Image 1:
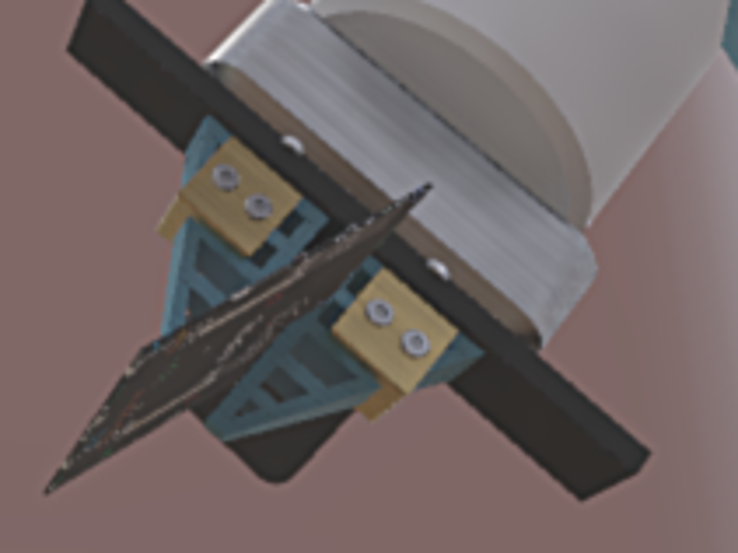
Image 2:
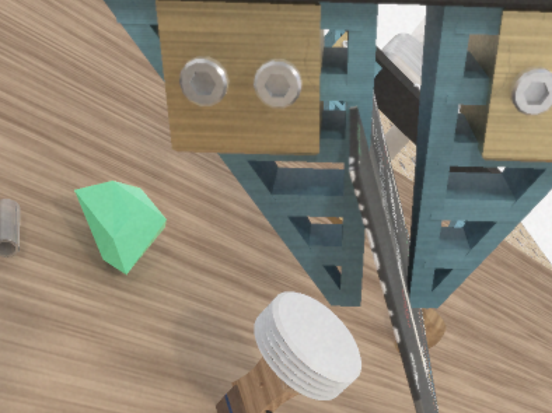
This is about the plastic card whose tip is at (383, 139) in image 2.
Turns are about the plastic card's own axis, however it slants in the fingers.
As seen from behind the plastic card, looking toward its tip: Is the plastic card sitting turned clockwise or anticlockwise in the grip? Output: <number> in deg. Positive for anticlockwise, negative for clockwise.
17
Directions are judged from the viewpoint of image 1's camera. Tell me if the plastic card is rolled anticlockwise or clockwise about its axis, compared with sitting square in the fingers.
Clockwise
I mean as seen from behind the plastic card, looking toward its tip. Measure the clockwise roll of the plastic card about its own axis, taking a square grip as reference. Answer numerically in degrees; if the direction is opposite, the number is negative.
-17
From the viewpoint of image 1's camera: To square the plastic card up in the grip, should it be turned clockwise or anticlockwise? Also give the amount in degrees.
17 degrees anticlockwise
